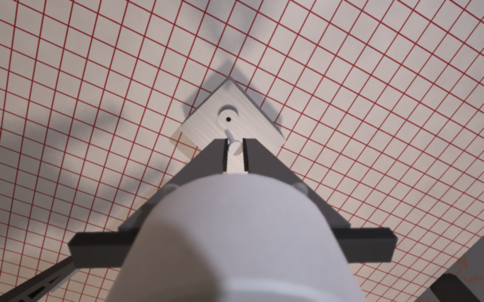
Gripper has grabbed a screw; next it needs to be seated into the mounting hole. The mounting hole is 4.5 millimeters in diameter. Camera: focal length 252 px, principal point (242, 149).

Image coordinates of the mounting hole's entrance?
(228, 119)

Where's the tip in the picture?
(226, 131)

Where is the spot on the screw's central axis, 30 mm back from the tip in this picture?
(235, 147)

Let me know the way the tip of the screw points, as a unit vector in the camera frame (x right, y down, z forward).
[-0.23, -0.40, 0.89]

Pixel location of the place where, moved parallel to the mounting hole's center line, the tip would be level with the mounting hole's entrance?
(228, 116)

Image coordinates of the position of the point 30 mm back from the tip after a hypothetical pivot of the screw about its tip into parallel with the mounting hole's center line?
(225, 146)

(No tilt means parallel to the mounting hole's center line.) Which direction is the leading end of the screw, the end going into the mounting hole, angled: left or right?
left

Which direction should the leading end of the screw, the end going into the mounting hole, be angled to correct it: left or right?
right

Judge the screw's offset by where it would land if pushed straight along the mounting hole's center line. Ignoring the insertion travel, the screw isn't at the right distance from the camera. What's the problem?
It's too close to the camera.
